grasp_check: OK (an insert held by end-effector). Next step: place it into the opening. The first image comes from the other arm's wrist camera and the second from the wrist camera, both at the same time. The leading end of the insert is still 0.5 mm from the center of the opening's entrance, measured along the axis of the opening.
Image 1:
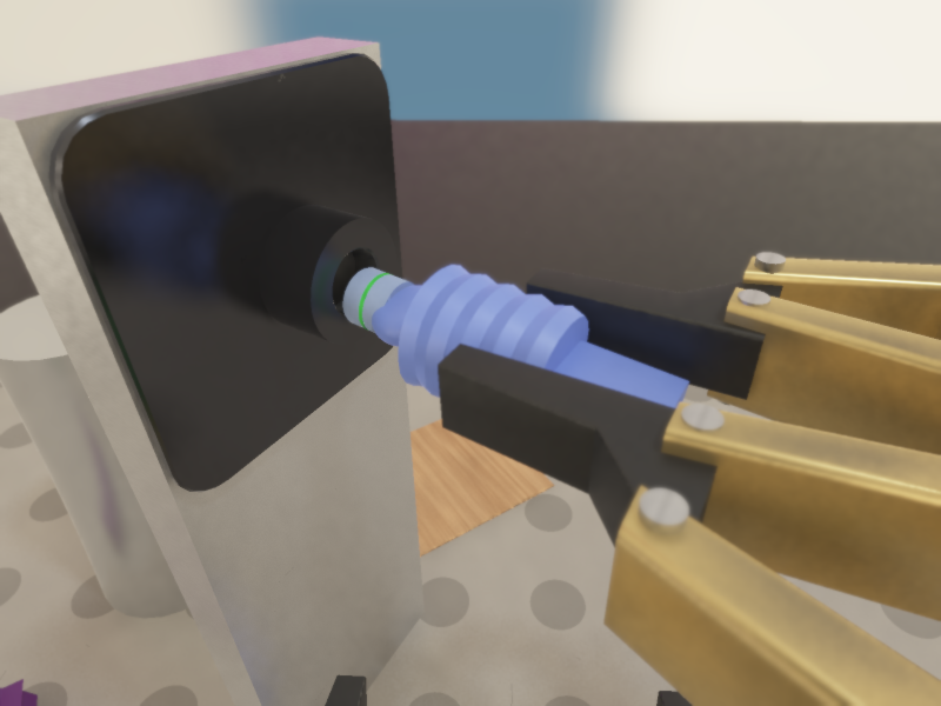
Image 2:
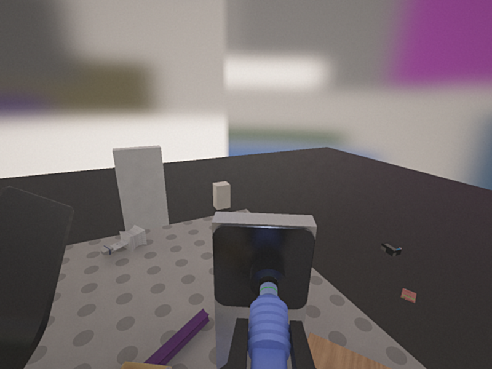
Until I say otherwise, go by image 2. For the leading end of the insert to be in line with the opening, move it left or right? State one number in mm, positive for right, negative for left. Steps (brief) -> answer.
Tip at [268, 288], opening at [268, 284]
Gap along the axis ≈ 0.5 mm
Pushed straight in, it lands at [268, 287]
Its miss has a component of 0.2 px right
Scale that way ≈ 1.56 px/mm
Offset = 0.2 / 1.56 = 0.1 mm
Final answer: -0.1
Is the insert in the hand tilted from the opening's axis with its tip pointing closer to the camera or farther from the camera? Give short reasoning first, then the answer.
If it were straight, the insert would be seen about 42° from end-on
It's seen about 46° from end-on
Its rear end leans 46 - 42 = 4° farther from the camera, so its tip points closer to the camera
Final answer: Closer
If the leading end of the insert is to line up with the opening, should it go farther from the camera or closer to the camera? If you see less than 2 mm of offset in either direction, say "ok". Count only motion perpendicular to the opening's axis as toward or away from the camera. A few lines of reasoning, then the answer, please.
Image 2: tip at [268, 288], opening at [268, 284]
Image 1: tip at [362, 295], opening at [357, 283]
Let g be the gap along the axis, d the offset away from image 2's camera, and s the offset to the right in image 2
s ≈ 0.1 mm
In image 2 it looks 2.2 mm out along the axis: 0.66 g + 0.75 d = 2.2
In image 1 it looks 1.9 mm across the axis (down is positive): 0.77 d - 0.64 s = 1.9
Solving: g = 0.4 mm, d = 2.6 mm
Final answer: Closer
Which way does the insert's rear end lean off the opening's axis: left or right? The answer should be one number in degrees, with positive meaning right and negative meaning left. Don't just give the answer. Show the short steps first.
Tip at [268, 288]
30 mm back along its center line: [268, 332]
If it were straight, that would be at [269, 329]
The difference has a component of 1.1 px left
At about 1.89 px/mm, that's 1.1 / 1.89 = 0.6 mm
Its rear end leans asin(0.6 / 30) = 1° that way, so its tip points right
Final answer: -1
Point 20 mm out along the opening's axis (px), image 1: [448, 312]
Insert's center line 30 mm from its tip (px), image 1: [501, 352]
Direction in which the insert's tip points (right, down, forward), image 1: [-0.84, -0.36, 0.40]
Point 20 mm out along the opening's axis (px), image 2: [269, 309]
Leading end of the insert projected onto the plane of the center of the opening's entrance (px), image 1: [359, 294]
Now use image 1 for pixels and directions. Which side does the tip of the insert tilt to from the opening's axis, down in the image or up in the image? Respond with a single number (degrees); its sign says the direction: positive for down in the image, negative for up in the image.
-4
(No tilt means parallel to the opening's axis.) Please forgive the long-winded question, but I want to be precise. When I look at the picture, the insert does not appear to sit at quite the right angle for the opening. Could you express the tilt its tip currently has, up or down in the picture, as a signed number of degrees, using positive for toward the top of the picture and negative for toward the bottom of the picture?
+4°
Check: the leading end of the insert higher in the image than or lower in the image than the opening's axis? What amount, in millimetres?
Lower, 1.9 mm
